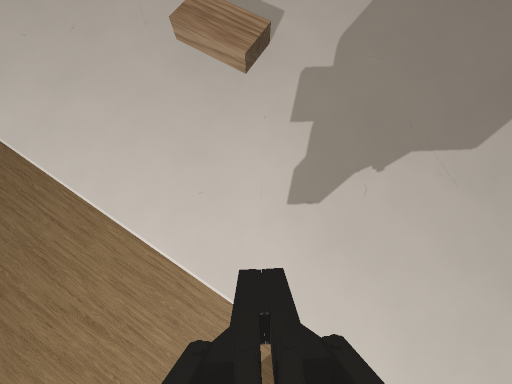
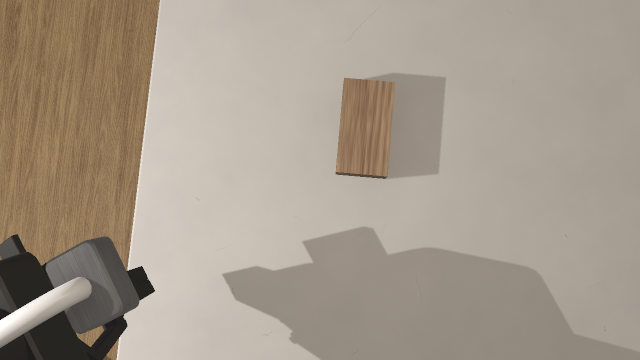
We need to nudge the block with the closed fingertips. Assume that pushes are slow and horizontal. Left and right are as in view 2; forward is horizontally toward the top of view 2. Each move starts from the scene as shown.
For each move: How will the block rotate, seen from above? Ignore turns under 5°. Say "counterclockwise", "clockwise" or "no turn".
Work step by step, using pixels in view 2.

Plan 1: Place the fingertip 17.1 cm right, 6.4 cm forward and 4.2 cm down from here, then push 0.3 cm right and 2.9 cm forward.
Center of mass: (365, 128)
Path: (358, 204) to (361, 169)
The line of the push goes through the center of mass.
That leaves almost no lever to turn it.
Answer: no turn

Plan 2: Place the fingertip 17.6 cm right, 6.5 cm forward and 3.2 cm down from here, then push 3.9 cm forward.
Center of mass: (365, 128)
Path: (365, 201) to (365, 155)
The line of the push goes through the center of mass.
That leaves almost no lever to turn it.
Answer: no turn
